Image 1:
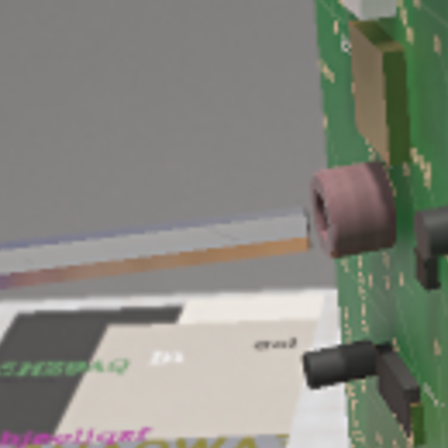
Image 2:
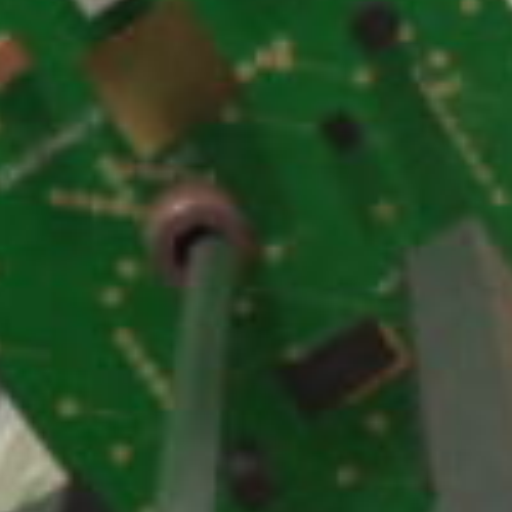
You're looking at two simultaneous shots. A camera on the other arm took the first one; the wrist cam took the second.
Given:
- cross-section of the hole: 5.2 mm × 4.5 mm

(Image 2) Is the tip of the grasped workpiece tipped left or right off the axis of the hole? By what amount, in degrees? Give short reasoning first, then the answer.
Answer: Tip at (214, 256)
30 mm back along its center line: (196, 425)
If it were straight, that would be at (256, 384)
The difference has a component of 70.4 px left
At about 13.99 px/mm, that's 70.4 / 13.99 = 5.0 mm
Its rear end leans asin(5.0 / 30) = 10° that way, so its tip points right
Answer: 10° right
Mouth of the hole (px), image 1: (321, 215)
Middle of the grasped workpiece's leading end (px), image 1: (309, 228)
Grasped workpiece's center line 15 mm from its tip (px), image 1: (150, 247)
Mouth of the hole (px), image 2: (200, 249)
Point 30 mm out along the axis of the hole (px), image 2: (239, 375)
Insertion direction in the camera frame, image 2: [-0.15, -0.17, 0.97]
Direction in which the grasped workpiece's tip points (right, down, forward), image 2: [0.00, -0.27, 0.96]
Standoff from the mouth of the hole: 1.5 mm
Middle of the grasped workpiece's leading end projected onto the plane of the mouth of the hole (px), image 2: (212, 250)
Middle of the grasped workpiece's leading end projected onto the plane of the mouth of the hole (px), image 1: (324, 225)

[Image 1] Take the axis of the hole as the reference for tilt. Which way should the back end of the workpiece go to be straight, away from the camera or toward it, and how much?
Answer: Toward the camera, 9 degrees.

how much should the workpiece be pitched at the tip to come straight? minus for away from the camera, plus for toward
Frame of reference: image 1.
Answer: -9°
